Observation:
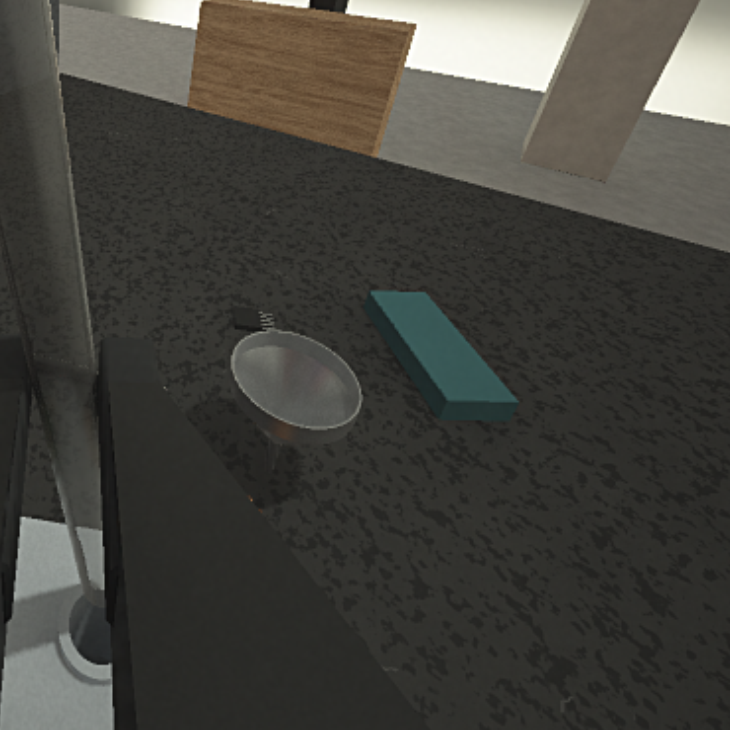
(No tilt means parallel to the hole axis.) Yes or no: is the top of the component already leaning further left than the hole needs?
yes
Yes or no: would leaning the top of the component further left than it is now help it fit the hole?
no
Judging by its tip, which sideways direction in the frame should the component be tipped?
Left
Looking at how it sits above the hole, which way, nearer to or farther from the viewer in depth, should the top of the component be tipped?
Away from the viewer
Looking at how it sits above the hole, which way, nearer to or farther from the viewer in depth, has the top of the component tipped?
Toward the viewer
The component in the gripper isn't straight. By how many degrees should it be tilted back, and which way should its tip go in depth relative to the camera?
9°, tip toward the camera
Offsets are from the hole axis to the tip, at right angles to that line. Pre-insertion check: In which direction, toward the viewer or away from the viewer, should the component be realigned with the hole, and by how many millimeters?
Toward the viewer, 4.2 mm
